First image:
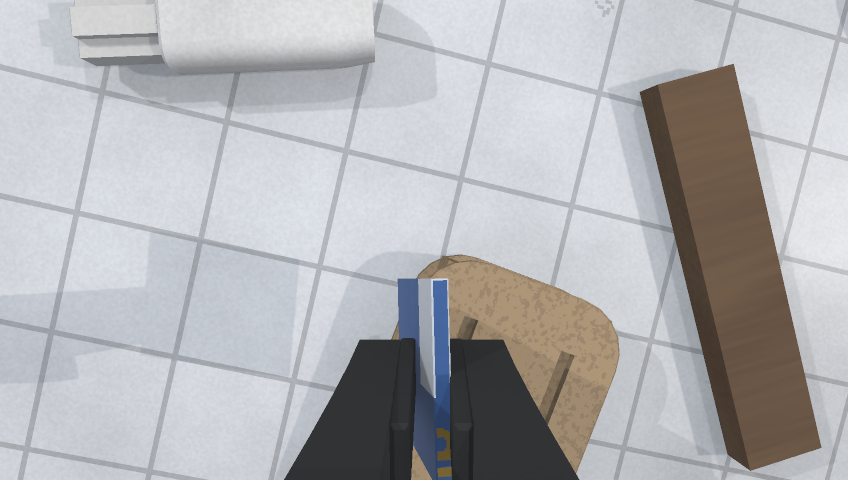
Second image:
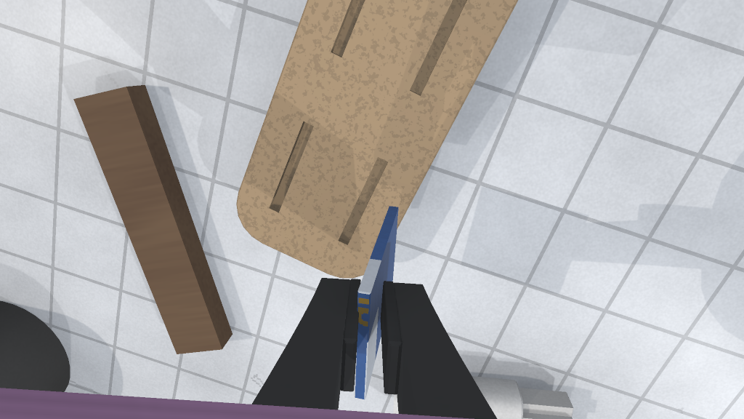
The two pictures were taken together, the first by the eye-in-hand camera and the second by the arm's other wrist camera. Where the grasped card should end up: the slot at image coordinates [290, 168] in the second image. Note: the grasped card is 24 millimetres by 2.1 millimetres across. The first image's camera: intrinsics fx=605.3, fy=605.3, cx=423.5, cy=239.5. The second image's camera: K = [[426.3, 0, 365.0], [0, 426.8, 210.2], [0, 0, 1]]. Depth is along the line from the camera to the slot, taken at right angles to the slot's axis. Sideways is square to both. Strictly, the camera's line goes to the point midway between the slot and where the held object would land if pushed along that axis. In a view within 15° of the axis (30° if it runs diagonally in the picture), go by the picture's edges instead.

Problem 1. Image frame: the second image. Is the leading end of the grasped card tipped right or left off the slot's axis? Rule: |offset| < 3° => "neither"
neither

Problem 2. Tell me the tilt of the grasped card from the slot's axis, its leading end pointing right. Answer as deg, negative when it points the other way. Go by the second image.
+1

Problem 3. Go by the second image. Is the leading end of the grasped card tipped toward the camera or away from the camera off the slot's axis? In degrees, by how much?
toward, 8°

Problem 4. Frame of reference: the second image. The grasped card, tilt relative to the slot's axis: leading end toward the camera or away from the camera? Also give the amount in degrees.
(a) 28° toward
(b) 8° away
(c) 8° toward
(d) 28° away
c

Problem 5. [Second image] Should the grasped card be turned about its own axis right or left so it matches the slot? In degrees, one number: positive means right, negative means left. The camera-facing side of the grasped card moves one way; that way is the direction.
+21

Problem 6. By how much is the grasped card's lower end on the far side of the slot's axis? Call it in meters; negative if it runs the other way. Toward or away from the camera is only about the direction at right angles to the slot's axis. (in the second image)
+0.0028

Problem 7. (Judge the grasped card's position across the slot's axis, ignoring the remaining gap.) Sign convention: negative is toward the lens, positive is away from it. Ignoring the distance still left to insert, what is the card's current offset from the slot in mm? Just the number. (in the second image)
2.8
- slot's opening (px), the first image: [544, 413]
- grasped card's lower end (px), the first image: [405, 349]
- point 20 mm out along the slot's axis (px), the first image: [581, 457]
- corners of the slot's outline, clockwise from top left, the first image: [561, 350], [574, 355], [528, 475], [514, 471]
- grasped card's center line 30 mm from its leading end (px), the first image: [439, 378]
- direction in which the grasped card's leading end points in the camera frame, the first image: [-0.17, 0.06, 0.98]
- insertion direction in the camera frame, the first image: [-0.09, -0.06, 0.99]
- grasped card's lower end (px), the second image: [390, 252]
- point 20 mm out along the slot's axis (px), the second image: [263, 191]
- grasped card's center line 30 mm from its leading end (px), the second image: [364, 341]
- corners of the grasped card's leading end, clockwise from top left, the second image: [389, 205], [398, 206], [391, 293], [383, 292]
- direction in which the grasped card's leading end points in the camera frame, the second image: [0.21, -0.43, 0.88]
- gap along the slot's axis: 0.0096 m
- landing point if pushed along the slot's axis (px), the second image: [393, 236]
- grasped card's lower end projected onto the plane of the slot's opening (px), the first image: [402, 337]
